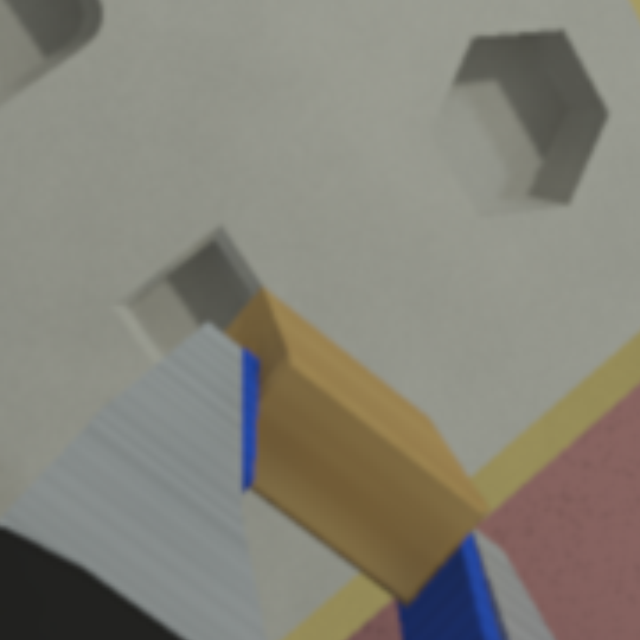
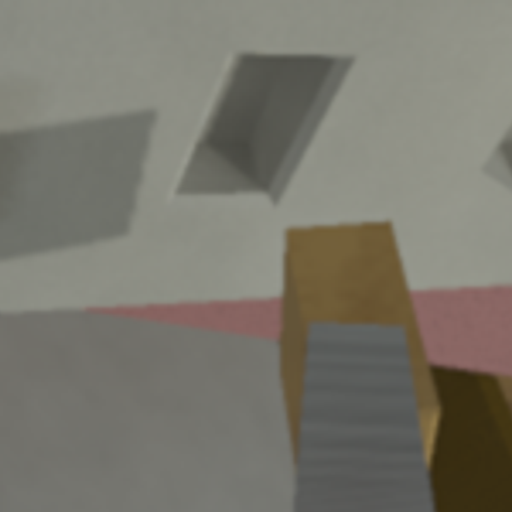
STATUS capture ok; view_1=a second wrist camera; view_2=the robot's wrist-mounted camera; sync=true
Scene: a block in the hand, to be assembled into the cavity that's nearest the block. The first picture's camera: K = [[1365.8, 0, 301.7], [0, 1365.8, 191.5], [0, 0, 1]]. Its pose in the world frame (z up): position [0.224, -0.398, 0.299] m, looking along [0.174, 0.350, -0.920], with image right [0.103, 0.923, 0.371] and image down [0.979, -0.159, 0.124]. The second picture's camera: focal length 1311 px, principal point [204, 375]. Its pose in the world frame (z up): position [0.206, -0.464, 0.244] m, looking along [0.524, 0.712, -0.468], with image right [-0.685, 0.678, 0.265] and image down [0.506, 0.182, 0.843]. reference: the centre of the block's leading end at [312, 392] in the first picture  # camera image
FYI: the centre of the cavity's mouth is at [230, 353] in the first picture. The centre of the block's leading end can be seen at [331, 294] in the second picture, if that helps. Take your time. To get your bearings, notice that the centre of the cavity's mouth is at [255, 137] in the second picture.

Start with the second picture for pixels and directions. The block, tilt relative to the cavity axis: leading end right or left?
right
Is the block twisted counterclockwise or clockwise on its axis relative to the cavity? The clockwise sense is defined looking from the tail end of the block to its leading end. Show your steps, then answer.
Across its leading end, its midline runs from [286, 298] to [375, 291]
Matched to the cavity, that would run from [289, 289] to [372, 300]
So it's rolled about 17° counterclockwise
So: counterclockwise
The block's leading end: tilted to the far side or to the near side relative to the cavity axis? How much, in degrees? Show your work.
If it were straight, the block would be seen about 61° from end-on
It's seen about 47° from end-on
Its tail end leans 61 - 47 = 14° to the near side, so its leading end points to the far side
So: 14 deg to the far side
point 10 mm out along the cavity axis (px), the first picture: [258, 374]
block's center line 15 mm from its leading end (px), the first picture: [331, 439]
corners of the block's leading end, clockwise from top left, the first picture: [262, 293], [420, 416], [359, 488], [201, 367]
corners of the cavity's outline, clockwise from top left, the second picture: [237, 62], [341, 64], [269, 201], [176, 203]
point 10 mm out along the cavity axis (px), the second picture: [279, 201]
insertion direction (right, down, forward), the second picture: [-0.27, -0.84, 0.47]
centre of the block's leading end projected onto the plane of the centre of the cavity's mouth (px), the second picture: [269, 132]
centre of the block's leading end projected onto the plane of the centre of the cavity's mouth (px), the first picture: [236, 340]
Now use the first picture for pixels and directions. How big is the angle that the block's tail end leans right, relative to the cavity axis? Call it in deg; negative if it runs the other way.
-15
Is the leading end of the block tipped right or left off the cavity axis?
right
